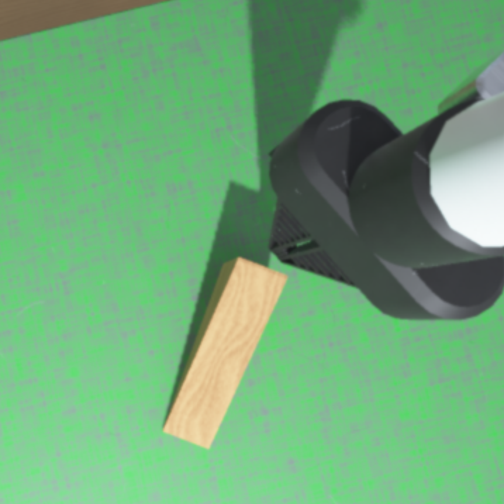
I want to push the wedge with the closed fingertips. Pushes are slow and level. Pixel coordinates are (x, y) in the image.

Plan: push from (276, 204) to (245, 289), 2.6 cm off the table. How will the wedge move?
It slides along with almost no turn.
